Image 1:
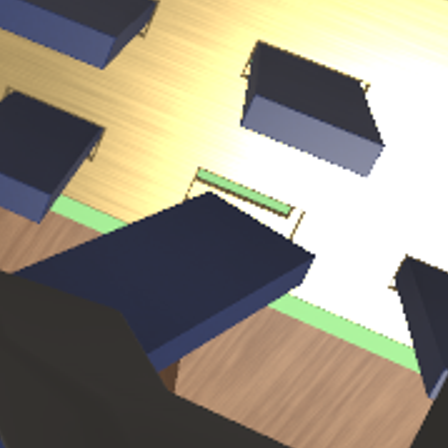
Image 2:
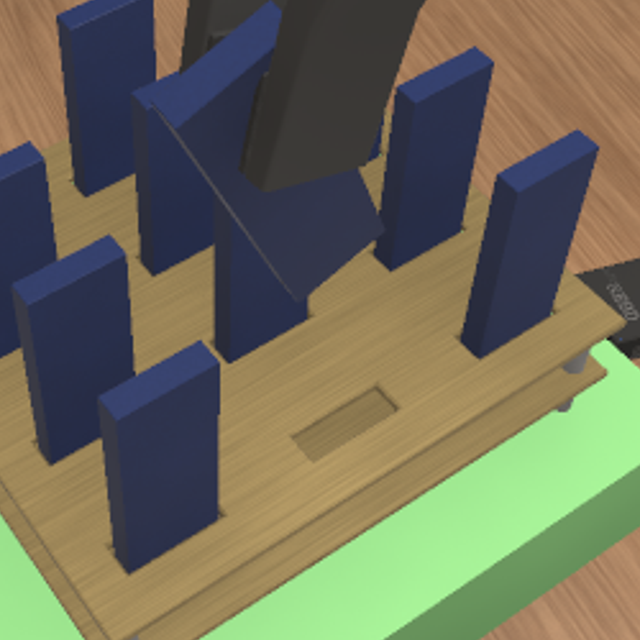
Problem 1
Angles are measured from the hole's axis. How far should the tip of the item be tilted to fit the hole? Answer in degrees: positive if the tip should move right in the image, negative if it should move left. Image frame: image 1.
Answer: -26°

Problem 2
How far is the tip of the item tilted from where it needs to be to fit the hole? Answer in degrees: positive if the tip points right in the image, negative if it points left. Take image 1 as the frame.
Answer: +26°

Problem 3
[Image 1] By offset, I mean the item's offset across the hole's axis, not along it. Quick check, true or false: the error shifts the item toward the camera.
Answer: True

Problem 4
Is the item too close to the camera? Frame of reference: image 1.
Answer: Yes.

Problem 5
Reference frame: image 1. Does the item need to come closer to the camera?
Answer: No.

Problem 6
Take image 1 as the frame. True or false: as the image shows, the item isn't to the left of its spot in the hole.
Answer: True
